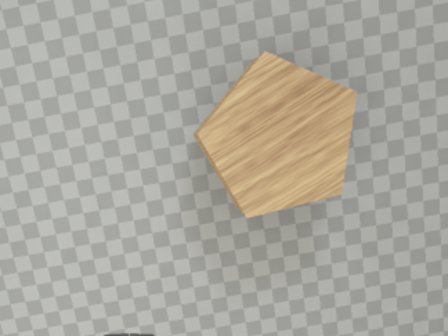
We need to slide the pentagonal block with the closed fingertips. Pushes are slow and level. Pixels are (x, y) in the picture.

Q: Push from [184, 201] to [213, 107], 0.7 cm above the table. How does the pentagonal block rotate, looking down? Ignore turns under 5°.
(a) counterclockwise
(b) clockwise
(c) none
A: b
